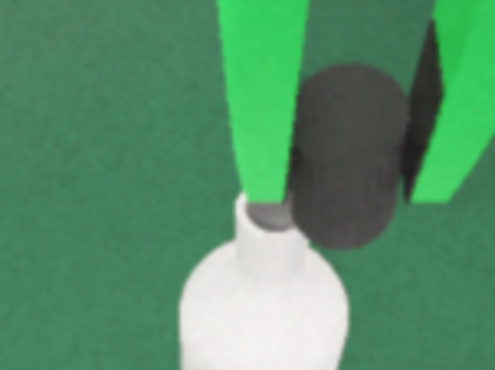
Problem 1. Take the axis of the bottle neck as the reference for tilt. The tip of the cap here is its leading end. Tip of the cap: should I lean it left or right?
Left.
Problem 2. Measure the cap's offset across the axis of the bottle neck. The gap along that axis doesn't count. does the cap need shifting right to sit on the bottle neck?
no
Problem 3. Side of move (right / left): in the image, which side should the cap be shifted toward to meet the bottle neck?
Left
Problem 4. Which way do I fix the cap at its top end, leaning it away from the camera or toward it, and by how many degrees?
Away from the camera, 8°
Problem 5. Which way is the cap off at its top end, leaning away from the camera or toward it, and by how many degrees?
Toward the camera, 8°
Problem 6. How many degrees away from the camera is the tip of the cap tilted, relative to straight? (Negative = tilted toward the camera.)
8°
